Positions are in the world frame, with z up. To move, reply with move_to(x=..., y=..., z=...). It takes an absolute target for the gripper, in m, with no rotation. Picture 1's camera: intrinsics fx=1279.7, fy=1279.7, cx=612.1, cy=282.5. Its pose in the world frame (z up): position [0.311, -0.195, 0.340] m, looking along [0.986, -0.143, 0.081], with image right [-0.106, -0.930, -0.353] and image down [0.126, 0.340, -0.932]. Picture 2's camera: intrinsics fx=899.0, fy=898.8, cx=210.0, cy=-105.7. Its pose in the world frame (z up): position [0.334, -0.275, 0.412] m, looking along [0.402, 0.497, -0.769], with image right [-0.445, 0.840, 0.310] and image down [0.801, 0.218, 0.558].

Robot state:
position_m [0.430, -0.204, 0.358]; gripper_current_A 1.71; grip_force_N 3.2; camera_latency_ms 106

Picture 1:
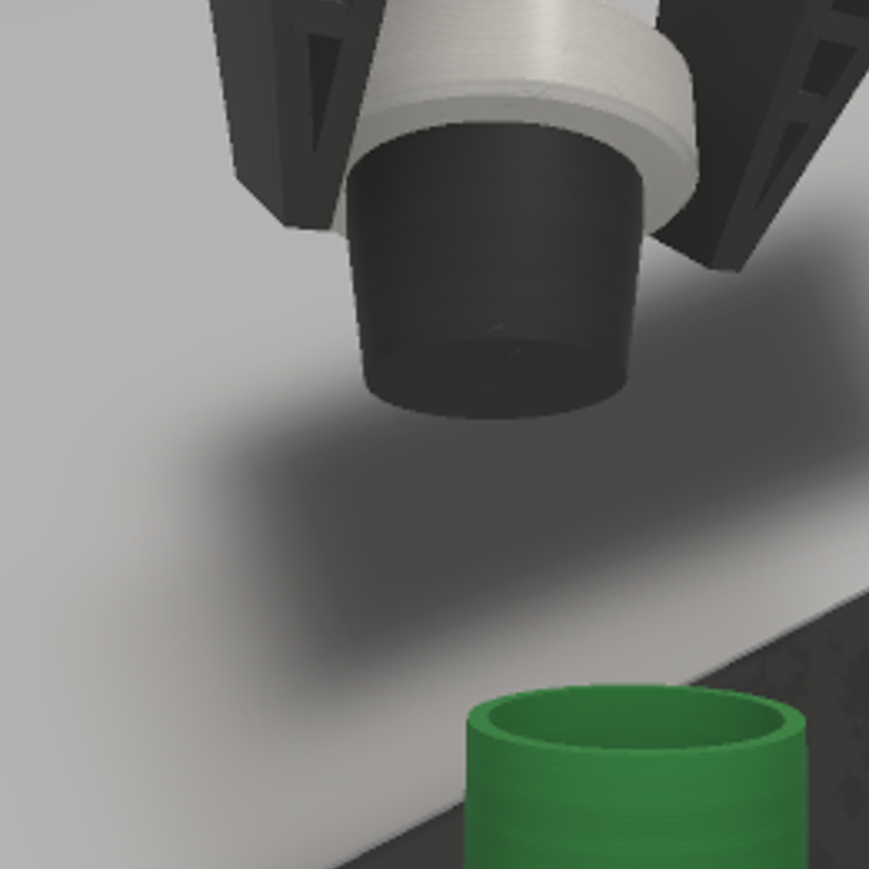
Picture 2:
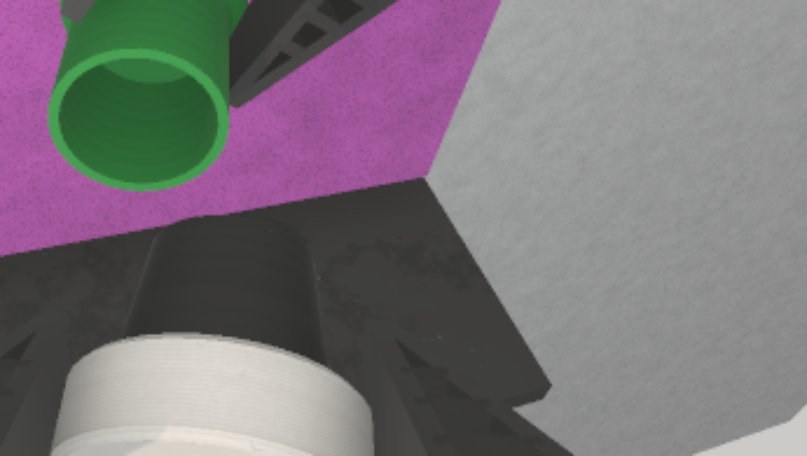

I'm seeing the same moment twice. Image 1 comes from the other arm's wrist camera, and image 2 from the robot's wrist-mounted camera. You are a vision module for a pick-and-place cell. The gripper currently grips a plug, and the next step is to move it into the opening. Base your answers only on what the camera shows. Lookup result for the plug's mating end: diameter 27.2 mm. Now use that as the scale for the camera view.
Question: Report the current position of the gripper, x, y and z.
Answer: [0.430, -0.204, 0.358]
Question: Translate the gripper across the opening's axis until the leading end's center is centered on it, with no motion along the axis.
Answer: move_to(x=0.438, y=-0.217, z=0.353)
